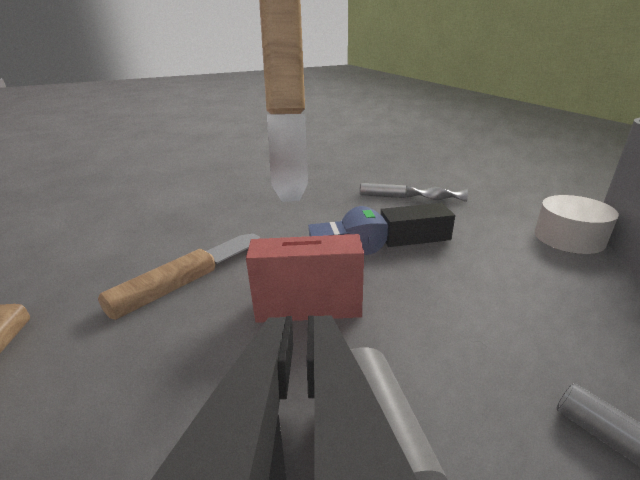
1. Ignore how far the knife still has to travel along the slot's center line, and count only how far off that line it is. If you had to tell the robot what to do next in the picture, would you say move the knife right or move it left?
I'd say move it right.
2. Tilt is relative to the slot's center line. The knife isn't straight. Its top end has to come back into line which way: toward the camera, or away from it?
toward
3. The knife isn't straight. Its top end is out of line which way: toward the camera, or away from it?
away
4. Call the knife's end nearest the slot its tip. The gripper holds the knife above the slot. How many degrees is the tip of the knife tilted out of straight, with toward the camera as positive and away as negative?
+16°
